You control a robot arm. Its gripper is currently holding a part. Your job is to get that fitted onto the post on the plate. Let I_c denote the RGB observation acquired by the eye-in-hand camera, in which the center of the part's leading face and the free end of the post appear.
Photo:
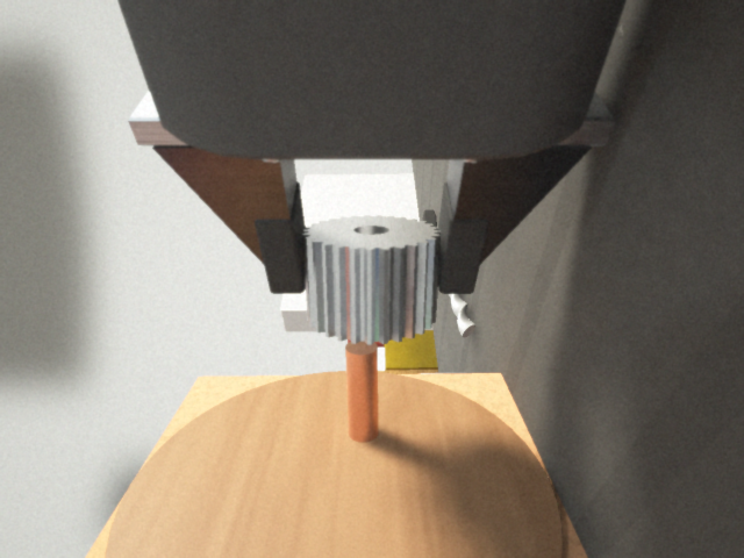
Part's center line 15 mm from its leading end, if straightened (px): (370, 262)
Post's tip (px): (361, 346)
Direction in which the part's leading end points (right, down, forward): [0.00, 0.94, 0.35]
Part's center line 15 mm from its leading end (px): (371, 262)
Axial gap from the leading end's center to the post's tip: 10 mm

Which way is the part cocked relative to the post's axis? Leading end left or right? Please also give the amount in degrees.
Left, 1°
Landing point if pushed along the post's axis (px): (372, 345)

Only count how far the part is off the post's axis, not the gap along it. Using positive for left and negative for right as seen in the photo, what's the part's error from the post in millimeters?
-3 mm

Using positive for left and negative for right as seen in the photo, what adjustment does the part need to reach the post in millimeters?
+3 mm

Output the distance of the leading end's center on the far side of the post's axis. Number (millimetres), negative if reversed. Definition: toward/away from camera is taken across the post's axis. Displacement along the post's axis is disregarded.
1
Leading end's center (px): (371, 314)
